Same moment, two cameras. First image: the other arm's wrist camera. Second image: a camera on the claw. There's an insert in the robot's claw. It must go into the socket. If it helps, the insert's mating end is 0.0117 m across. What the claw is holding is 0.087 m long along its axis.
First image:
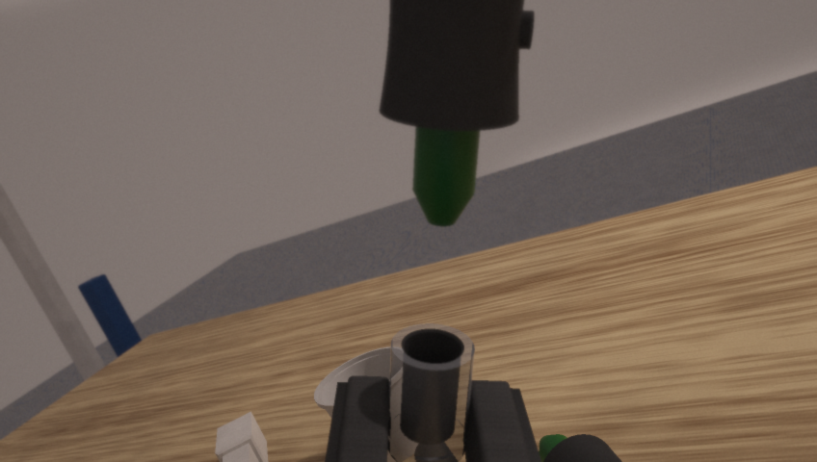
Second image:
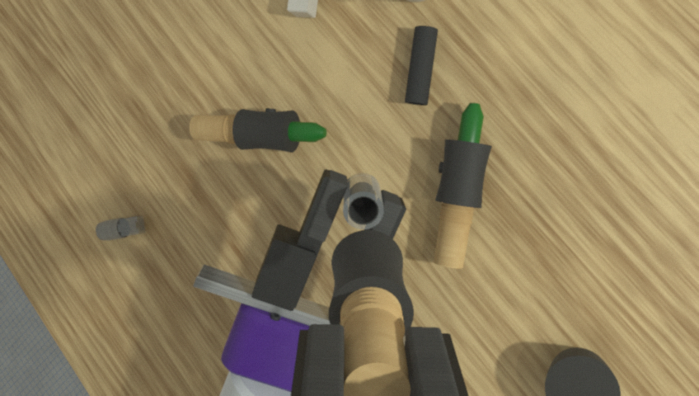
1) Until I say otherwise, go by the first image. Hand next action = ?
It's lined up and straight, so push it straight in.
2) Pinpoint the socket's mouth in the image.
(432, 345)
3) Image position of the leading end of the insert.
(441, 221)
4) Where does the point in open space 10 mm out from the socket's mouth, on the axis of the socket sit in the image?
(435, 303)
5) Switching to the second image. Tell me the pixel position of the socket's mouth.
(363, 210)
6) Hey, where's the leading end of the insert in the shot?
(365, 237)
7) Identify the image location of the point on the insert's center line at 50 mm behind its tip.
(370, 307)
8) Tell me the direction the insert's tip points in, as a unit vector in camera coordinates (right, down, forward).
[0.00, -0.35, 0.94]
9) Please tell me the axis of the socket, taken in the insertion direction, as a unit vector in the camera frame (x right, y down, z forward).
[0.00, -0.35, 0.94]
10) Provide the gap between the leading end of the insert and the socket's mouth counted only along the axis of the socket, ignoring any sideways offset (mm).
28.1 mm
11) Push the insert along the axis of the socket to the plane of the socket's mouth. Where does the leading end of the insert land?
(363, 210)
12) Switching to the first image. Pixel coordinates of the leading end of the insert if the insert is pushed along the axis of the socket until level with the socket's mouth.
(432, 345)
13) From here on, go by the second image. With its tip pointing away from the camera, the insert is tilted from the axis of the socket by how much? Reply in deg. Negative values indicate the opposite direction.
0
